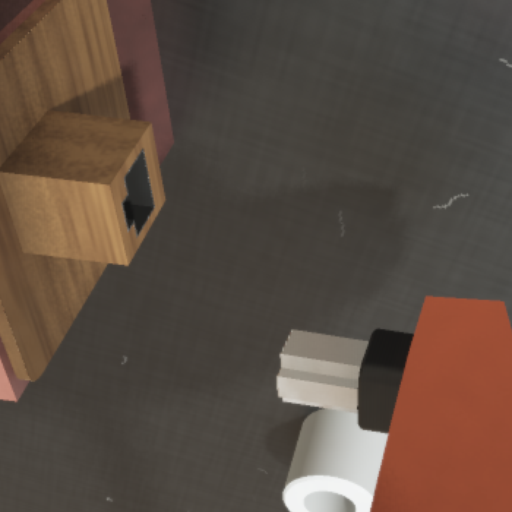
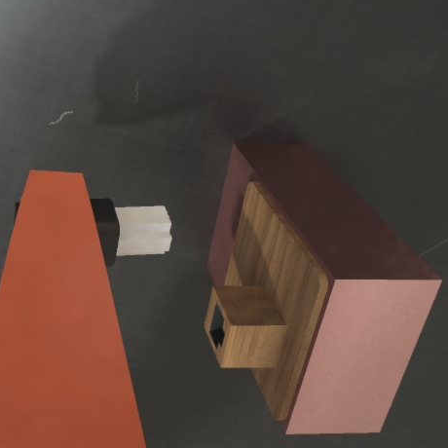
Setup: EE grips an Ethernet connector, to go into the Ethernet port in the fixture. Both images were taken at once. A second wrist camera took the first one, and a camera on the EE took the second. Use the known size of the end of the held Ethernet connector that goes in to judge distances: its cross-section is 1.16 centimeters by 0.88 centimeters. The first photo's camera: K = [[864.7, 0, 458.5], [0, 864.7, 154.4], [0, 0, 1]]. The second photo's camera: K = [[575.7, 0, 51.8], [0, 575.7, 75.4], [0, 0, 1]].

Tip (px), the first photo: (286, 365)
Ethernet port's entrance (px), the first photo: (139, 193)
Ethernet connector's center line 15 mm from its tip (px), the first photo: (366, 377)
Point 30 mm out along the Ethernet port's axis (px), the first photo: (324, 215)
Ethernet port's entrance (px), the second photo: (216, 325)
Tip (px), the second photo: (164, 229)
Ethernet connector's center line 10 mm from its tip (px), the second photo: (130, 231)
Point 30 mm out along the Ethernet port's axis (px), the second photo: (121, 326)
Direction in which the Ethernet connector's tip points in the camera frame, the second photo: [0.99, 0.00, 0.14]
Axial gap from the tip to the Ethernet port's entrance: 22.4 mm
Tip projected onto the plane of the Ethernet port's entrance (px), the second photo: (242, 230)
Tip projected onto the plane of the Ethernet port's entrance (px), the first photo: (167, 350)

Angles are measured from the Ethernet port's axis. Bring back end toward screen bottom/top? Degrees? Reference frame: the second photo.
Toward screen top, 3°

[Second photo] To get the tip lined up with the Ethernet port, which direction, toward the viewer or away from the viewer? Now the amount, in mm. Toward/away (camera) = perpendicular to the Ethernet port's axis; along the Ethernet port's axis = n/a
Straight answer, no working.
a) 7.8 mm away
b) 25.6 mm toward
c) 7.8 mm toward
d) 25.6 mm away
d

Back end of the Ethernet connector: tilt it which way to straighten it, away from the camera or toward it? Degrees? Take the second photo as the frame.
Away from the camera, 2°

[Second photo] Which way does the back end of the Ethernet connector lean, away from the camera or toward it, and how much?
Toward the camera, 2 degrees.

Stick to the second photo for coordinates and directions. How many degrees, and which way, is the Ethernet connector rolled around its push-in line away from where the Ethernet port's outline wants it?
8° clockwise.

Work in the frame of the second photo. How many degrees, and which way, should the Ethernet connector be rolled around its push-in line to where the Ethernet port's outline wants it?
8° counterclockwise.

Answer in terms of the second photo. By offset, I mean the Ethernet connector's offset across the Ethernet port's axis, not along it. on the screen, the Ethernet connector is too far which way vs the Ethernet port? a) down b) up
b

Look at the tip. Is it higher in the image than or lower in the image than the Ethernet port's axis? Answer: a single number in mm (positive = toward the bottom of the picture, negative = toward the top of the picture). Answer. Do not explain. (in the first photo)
25.7
